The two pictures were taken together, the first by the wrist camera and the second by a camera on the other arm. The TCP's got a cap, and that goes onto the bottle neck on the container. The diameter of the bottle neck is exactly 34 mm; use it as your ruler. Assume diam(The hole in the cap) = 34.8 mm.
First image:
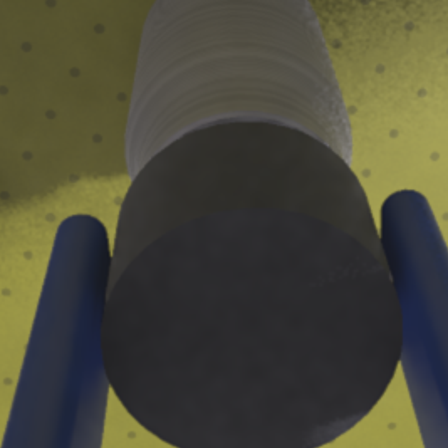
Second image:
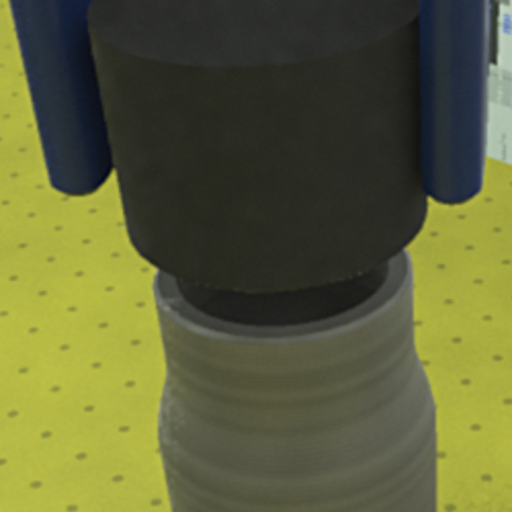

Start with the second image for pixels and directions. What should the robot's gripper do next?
It's lined up and straight, so guide it straight on.
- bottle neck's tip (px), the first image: (244, 214)
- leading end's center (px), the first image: (245, 239)
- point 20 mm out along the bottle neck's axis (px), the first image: (249, 282)
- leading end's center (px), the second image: (277, 213)
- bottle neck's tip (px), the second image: (282, 267)
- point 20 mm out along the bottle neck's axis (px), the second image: (268, 122)
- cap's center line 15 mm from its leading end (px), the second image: (266, 98)
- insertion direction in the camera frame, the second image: [0.03, 0.76, 0.65]
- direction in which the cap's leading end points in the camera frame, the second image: [0.03, 0.76, 0.65]
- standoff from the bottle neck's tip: 7.9 mm
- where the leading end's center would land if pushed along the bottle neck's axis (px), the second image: (283, 267)
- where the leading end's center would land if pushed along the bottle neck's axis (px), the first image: (243, 213)
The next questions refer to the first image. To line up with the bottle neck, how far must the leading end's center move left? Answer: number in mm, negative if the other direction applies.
-0.1
